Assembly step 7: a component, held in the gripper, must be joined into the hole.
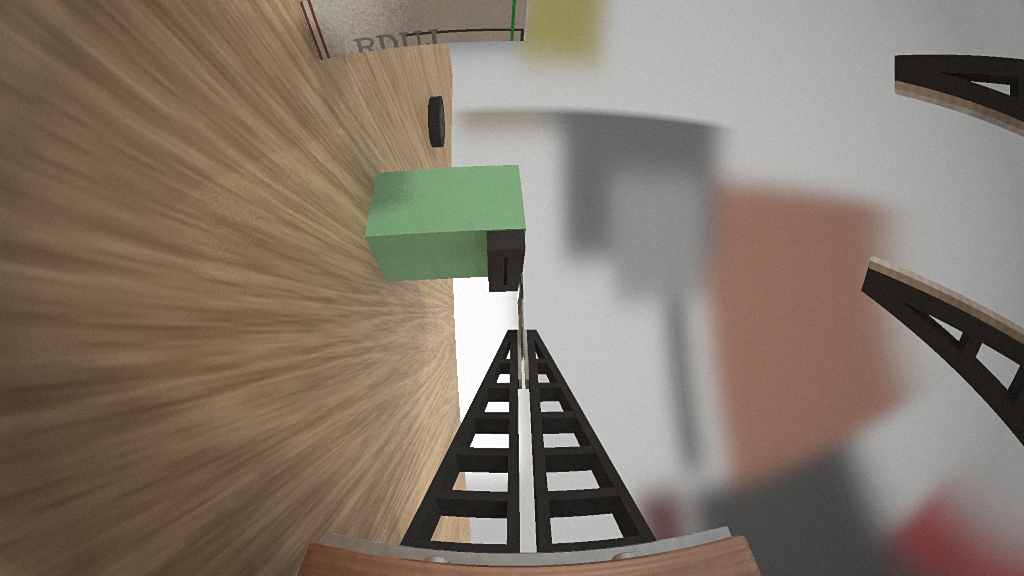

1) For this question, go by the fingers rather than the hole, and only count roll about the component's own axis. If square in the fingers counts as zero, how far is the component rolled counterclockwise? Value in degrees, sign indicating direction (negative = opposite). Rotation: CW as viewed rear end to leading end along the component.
-3

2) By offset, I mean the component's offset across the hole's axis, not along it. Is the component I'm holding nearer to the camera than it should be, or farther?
It's nearer than it should be.

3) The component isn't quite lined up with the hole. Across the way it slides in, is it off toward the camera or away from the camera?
toward

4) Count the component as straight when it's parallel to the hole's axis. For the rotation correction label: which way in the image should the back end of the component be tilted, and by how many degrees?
Right, 3°

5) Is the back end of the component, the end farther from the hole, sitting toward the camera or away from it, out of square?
Away from it

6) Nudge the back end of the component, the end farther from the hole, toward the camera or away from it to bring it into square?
Toward the camera

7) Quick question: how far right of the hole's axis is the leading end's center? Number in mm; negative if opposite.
5.8

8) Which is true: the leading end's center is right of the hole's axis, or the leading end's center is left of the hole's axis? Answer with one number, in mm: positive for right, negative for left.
5.8

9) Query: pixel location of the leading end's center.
[519, 284]

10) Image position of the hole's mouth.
[505, 272]

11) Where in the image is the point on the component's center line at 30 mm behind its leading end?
[522, 355]

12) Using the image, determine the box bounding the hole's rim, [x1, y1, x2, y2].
[503, 258, 508, 285]

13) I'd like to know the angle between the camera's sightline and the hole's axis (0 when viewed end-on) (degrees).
60 degrees

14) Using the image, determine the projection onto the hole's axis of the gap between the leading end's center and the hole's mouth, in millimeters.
9.6 mm

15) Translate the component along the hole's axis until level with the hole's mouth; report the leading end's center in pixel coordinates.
[518, 264]

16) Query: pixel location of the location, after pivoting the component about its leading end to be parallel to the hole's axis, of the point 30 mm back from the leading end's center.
[526, 353]
